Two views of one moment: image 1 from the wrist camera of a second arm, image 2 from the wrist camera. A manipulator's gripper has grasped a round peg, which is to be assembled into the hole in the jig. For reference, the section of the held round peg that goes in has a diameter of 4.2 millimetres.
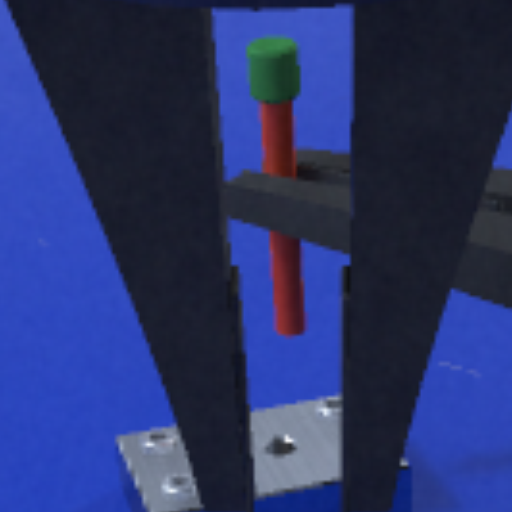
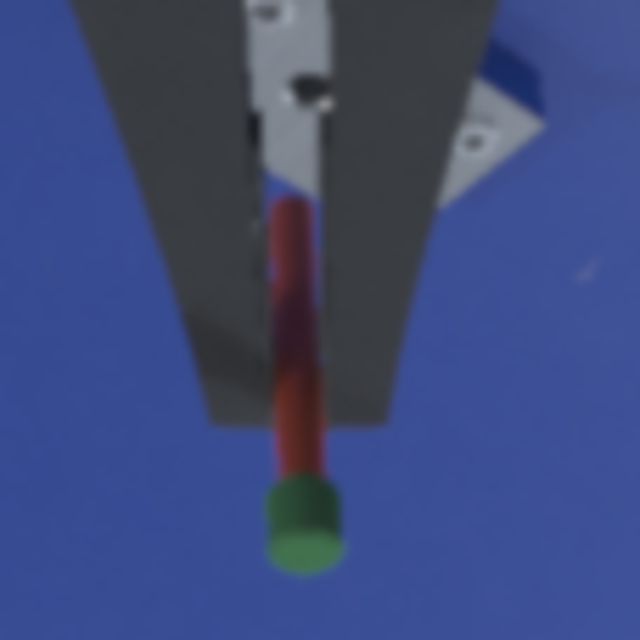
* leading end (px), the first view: (291, 329)
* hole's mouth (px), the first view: (279, 446)
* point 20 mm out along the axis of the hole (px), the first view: (274, 323)
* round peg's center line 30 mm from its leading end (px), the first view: (277, 120)
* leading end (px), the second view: (291, 209)
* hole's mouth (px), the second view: (309, 91)
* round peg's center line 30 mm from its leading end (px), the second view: (301, 460)
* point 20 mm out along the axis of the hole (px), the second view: (306, 230)
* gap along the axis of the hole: 1.89 cm
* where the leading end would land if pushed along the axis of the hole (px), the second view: (295, 78)
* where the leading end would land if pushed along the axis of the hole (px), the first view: (295, 445)
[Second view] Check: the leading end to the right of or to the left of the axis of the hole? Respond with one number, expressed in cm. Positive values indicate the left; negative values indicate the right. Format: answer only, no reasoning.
0.15
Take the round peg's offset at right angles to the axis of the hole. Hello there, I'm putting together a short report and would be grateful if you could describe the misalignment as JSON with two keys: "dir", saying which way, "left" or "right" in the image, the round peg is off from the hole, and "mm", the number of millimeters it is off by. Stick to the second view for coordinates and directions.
{"dir": "left", "mm": 1.5}
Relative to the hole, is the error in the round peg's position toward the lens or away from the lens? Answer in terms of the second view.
Toward the lens
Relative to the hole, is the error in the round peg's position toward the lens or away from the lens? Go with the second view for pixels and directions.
Toward the lens
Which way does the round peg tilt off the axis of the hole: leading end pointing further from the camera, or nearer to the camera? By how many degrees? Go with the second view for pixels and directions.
0°
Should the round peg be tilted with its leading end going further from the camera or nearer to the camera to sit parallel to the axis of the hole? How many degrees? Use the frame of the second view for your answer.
0°
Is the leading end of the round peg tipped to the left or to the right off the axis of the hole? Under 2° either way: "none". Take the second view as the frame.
left
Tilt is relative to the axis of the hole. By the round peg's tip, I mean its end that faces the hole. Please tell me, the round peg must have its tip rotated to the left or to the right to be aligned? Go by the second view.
To the right.
